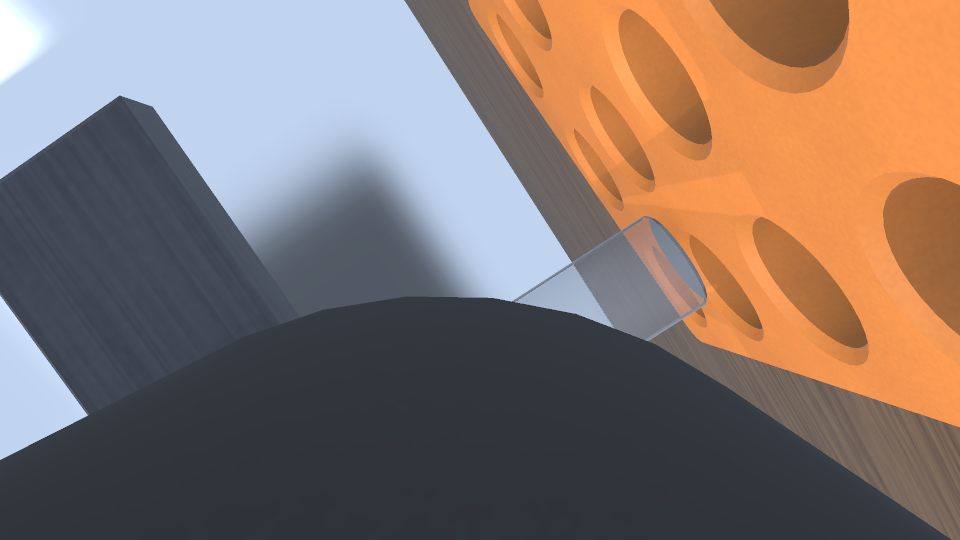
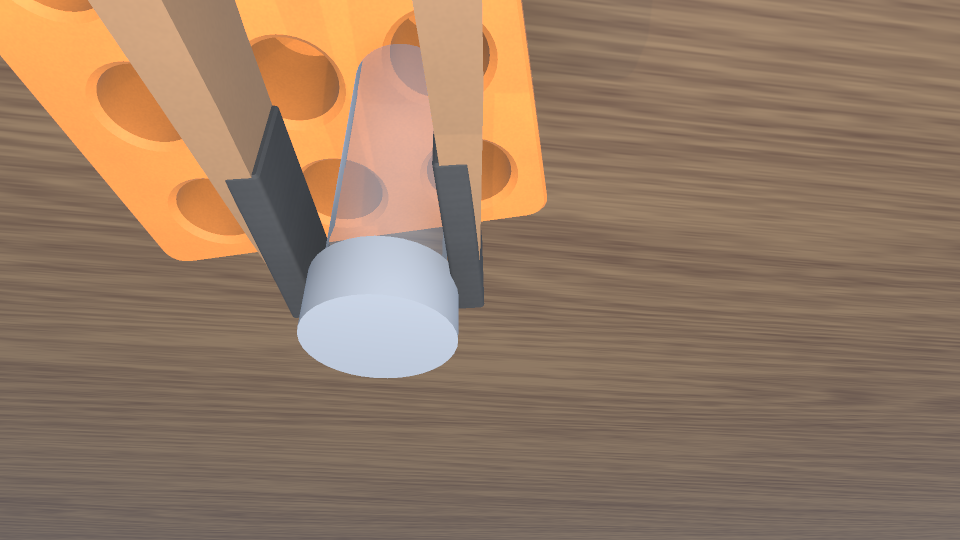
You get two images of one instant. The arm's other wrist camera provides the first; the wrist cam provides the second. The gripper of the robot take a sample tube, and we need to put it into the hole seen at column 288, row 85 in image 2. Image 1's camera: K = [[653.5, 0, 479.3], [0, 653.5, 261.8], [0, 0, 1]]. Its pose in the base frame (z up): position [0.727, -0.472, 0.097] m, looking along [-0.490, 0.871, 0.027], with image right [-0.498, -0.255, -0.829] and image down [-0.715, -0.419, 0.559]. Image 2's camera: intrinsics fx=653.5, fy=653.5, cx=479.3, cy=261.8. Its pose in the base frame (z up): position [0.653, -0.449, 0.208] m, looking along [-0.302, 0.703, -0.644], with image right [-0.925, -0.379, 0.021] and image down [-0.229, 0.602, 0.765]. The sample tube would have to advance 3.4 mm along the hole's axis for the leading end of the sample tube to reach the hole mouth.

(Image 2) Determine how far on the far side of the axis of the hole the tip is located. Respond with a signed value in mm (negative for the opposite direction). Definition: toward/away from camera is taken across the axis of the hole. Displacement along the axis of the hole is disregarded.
-11.8

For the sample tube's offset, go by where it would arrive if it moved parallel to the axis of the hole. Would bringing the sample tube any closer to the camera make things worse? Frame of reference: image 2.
Yes

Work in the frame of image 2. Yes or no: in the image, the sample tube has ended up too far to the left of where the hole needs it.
No

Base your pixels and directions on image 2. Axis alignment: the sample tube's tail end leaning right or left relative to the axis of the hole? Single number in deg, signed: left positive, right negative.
0.0

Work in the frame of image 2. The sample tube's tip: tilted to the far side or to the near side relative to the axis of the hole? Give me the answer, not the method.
Near side

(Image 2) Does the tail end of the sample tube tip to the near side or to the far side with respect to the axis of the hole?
Far side
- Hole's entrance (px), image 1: (615, 138)
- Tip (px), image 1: (677, 257)
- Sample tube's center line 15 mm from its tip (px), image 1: (622, 292)
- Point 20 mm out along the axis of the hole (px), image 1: (543, 186)
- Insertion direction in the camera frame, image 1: [0.83, -0.56, -0.03]
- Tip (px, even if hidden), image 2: (404, 83)
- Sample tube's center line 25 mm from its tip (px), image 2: (397, 148)
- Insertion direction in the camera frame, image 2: [-0.02, -0.77, 0.64]
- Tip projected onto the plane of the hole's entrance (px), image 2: (404, 75)
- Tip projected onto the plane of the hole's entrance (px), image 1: (689, 249)
